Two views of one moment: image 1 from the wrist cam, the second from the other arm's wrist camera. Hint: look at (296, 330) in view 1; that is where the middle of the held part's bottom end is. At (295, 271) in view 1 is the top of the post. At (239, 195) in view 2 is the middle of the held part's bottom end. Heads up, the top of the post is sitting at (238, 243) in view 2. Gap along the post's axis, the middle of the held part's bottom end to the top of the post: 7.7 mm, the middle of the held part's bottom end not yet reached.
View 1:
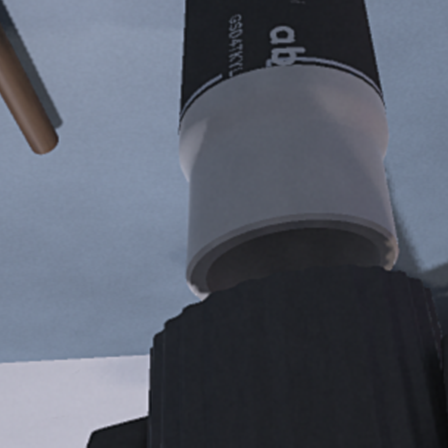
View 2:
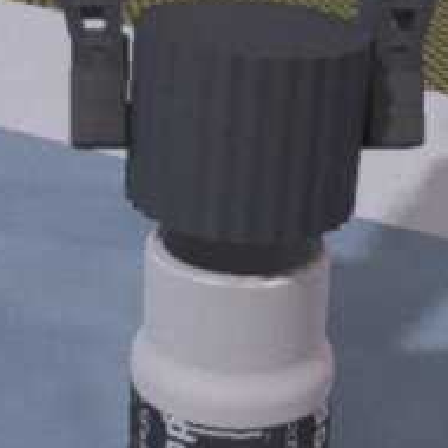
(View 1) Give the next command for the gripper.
It's lined up and straight, so slide it straight on.
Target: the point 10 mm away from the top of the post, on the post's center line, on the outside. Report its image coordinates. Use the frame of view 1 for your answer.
(300, 351)
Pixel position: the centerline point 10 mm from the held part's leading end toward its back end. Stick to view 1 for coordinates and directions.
(306, 421)
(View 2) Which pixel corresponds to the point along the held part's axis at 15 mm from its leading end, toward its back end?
(247, 102)
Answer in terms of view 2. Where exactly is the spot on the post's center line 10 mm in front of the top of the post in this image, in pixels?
(241, 182)
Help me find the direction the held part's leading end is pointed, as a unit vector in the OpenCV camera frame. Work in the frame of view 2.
[-0.07, 0.97, 0.25]
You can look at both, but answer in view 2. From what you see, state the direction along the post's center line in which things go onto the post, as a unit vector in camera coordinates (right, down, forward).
[-0.04, 0.97, 0.23]
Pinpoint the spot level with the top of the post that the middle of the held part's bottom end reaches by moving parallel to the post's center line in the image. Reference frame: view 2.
(237, 241)
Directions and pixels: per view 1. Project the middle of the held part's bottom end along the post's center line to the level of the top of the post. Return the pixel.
(292, 269)
